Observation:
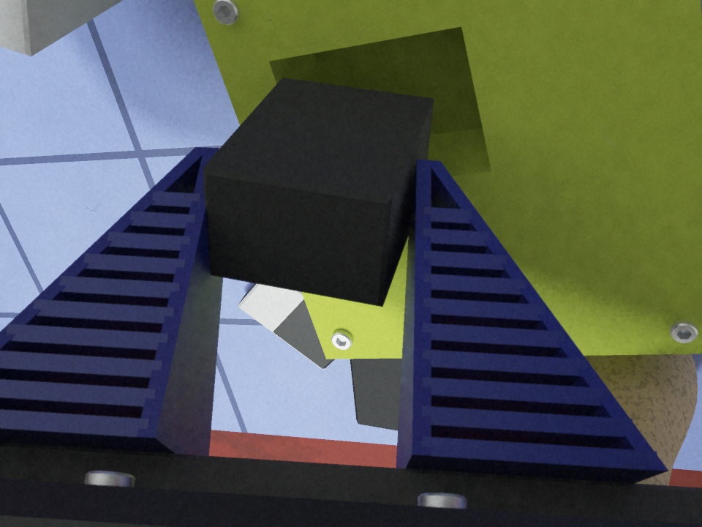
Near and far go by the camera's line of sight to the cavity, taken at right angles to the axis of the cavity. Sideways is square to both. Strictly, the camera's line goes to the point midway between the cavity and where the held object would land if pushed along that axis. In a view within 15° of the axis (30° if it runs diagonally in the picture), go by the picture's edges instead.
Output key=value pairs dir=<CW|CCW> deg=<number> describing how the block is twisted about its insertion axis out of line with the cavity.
dir=CW deg=18

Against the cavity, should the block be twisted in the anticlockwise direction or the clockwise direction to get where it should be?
anticlockwise

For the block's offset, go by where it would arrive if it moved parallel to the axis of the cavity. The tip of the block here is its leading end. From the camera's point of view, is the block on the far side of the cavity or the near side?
The far side

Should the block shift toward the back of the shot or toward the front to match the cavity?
Toward the front

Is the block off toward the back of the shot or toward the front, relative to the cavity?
Toward the back

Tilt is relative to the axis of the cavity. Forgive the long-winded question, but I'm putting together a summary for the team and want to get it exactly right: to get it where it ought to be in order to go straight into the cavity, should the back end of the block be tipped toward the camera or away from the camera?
Away

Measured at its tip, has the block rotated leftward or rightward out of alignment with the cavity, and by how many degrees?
Leftward, 2°

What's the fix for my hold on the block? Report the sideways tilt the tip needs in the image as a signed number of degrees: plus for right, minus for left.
2°

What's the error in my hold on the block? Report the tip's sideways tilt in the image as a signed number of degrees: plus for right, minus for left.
-2°

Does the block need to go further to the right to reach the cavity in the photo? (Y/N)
Y

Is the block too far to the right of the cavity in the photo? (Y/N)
N

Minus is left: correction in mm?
1.8 mm
